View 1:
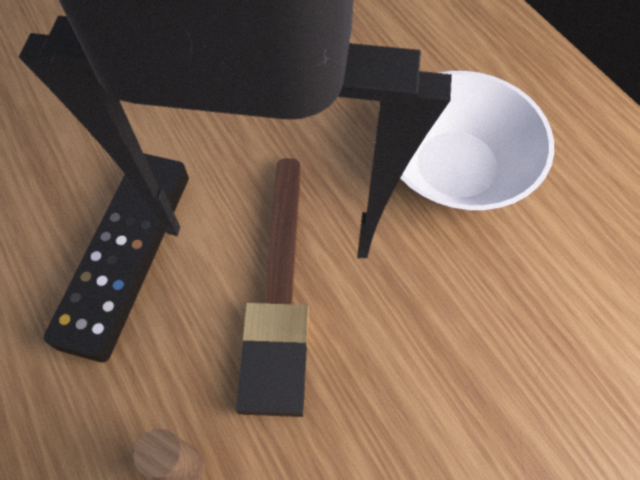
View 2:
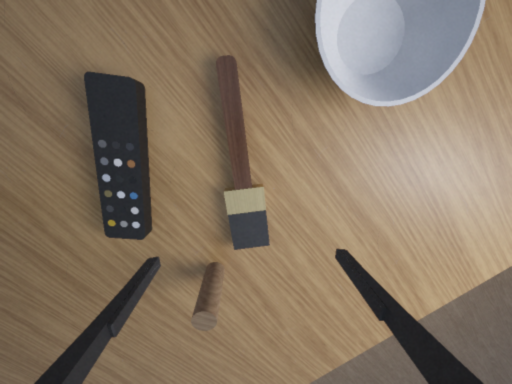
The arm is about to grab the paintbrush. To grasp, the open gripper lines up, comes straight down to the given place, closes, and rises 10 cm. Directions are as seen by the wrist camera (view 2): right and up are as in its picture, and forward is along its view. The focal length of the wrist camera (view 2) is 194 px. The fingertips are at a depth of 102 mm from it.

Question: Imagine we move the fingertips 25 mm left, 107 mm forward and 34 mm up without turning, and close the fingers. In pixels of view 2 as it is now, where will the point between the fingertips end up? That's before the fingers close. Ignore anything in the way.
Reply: (229, 192)

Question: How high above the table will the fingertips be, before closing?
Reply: 4 mm

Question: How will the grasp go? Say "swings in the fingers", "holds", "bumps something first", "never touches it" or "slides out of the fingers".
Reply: holds

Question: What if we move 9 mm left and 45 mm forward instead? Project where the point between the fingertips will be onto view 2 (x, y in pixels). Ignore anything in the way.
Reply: (240, 237)

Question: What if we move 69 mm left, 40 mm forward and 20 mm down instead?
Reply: (156, 265)

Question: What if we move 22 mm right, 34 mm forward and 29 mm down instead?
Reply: (282, 281)

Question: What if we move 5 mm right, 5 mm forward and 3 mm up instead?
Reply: (258, 248)

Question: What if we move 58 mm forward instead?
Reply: (251, 233)

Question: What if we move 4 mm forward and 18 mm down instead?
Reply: (249, 286)

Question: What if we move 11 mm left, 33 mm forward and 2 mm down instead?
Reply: (235, 243)

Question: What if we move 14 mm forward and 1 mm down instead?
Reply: (250, 250)
